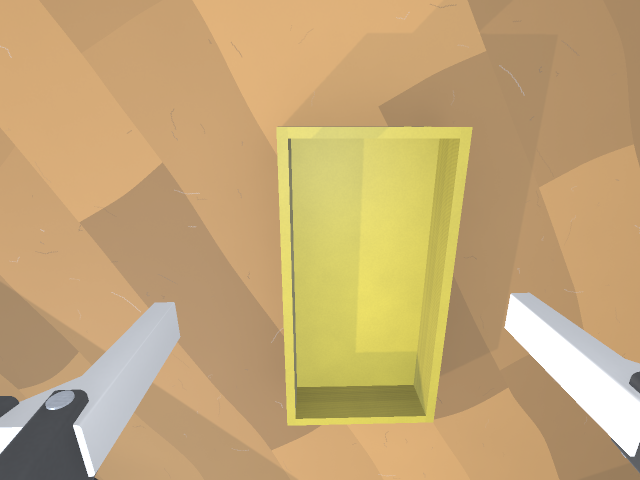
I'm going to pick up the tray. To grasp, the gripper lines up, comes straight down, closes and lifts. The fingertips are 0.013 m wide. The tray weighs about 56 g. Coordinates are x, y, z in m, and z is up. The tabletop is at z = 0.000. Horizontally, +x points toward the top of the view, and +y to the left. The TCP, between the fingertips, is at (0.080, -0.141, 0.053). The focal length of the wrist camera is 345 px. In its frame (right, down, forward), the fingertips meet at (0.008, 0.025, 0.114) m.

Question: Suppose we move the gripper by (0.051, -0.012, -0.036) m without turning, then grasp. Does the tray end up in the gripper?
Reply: Yes

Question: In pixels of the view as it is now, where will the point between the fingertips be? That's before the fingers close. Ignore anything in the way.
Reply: (369, 149)

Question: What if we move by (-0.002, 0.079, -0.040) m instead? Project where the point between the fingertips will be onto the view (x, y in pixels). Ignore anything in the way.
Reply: (154, 273)

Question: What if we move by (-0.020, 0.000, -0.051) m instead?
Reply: (333, 297)

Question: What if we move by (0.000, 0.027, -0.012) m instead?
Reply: (267, 299)

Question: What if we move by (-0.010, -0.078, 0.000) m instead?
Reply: (568, 337)

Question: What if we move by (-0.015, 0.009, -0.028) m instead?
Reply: (315, 312)

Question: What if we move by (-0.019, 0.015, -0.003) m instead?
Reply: (300, 359)
